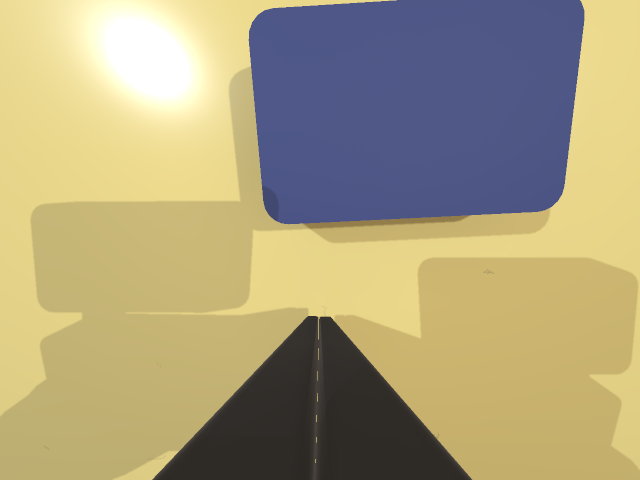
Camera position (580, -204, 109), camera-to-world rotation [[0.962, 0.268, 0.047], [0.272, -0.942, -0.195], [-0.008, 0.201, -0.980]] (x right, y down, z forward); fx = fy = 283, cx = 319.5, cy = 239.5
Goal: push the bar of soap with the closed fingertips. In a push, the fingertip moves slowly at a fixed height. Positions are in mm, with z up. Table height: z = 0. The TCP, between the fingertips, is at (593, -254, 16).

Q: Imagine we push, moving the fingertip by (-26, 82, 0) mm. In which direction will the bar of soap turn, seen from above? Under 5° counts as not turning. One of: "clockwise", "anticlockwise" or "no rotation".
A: clockwise
